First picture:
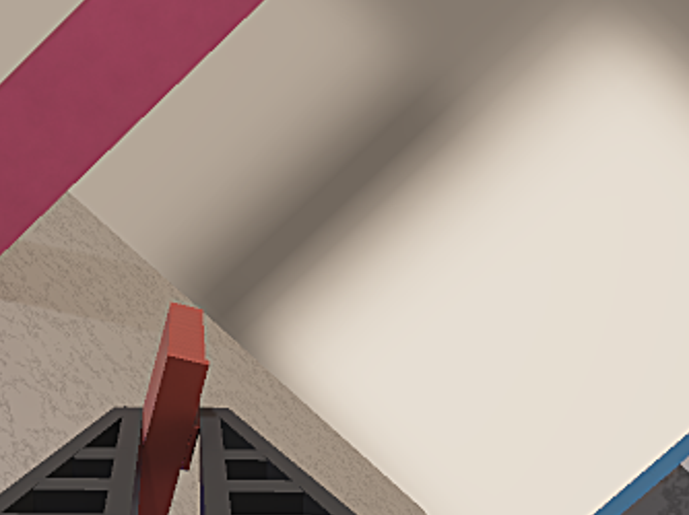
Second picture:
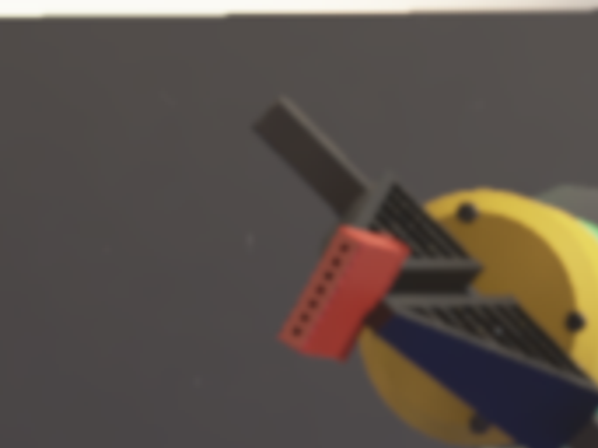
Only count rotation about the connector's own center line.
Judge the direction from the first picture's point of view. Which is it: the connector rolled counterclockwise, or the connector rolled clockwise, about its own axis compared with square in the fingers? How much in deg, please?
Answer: 13 degrees clockwise
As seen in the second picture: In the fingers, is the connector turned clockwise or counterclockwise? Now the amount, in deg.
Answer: 13 degrees counterclockwise
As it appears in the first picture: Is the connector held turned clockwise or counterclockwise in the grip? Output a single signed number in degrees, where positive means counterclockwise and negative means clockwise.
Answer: -13
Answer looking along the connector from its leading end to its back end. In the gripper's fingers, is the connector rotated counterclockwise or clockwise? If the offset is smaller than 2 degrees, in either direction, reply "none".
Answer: Counterclockwise
